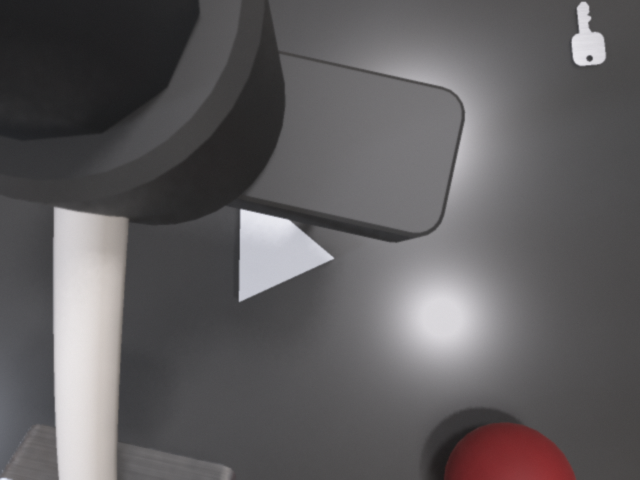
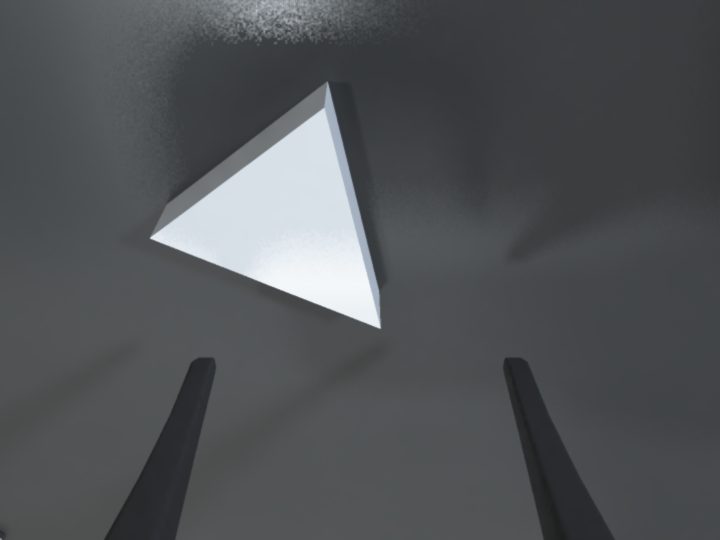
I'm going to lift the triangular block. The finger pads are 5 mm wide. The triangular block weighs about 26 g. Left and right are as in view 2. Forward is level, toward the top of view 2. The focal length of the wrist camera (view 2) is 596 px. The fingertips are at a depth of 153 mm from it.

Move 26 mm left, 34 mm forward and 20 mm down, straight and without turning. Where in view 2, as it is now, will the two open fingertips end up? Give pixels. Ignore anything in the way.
(106, 209) and (402, 209)

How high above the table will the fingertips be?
15 mm

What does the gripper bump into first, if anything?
Nothing

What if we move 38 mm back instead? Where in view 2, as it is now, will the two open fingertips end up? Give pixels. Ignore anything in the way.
(234, 454) and (484, 454)

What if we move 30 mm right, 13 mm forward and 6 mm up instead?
(330, 341) and (643, 341)

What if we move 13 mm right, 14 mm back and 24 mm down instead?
(280, 339) and (524, 339)
